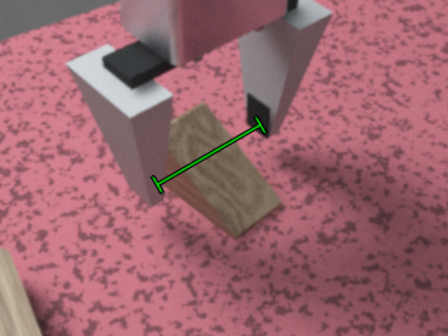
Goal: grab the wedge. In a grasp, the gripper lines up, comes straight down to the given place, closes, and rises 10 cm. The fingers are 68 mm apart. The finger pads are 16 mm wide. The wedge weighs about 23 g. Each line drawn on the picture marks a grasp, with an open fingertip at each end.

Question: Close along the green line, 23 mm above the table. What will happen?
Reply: It's held firmly, and lifts cleanly.
